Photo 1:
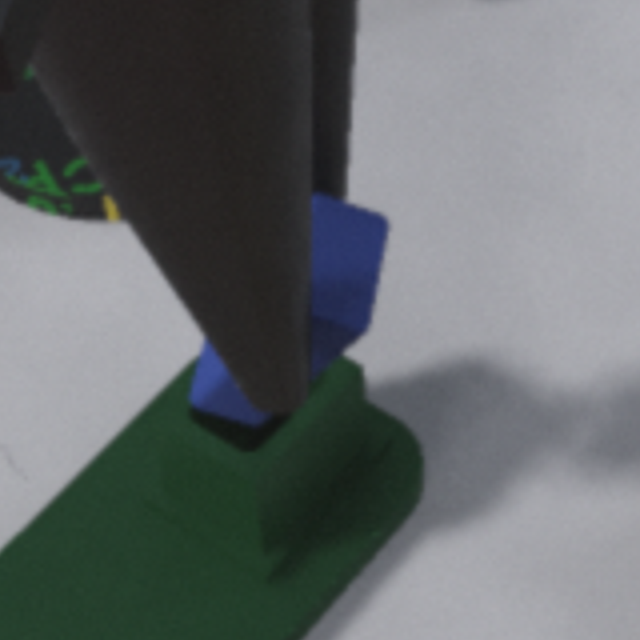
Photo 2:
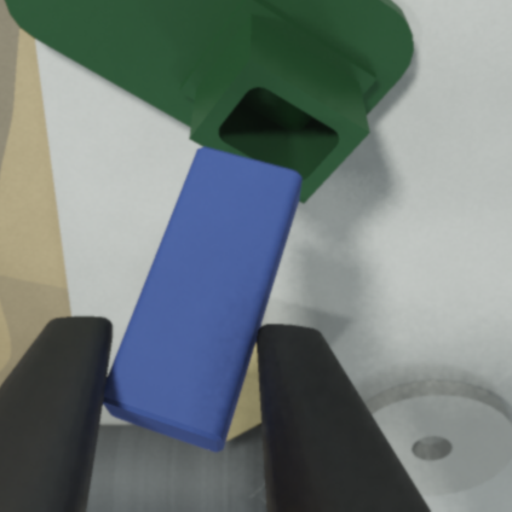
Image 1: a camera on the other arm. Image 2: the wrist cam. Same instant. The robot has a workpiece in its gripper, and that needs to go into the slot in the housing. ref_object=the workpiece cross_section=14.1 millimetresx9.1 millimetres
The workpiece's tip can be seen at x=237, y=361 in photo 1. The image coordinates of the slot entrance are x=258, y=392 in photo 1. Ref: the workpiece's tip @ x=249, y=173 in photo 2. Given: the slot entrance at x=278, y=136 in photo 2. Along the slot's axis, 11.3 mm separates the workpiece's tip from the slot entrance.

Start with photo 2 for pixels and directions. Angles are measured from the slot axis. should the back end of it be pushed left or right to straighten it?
right
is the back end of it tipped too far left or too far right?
left
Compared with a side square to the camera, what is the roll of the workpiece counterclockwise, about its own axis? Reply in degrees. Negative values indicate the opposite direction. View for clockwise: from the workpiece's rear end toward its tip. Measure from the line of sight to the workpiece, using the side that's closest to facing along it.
8.6
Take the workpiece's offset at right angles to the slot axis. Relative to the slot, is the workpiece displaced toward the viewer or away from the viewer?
Toward the viewer
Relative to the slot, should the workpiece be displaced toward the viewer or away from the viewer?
Away from the viewer
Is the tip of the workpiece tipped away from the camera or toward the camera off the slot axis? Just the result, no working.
Toward
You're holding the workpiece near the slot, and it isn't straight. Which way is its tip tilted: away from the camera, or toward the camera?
toward
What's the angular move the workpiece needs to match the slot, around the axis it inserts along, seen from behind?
29.8 degrees clockwise
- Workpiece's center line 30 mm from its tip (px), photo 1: x=328, y=274
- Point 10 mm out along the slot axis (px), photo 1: x=252, y=340
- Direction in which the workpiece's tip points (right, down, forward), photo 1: [-0.40, 0.40, 0.82]
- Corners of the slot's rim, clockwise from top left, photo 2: x=254, y=81, x=345, y=136, x=300, y=186, x=212, y=135
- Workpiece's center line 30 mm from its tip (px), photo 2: x=172, y=395
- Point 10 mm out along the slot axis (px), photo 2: x=280, y=176
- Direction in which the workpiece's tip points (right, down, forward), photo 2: [0.31, -0.82, 0.47]
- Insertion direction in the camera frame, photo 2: [0.05, -0.55, 0.83]
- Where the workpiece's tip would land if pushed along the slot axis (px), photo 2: x=250, y=128
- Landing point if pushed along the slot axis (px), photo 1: x=245, y=419
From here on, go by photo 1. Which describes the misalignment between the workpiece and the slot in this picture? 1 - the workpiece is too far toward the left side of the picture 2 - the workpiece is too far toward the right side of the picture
1
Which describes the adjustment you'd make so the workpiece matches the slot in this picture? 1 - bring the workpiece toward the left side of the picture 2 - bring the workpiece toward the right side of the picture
2
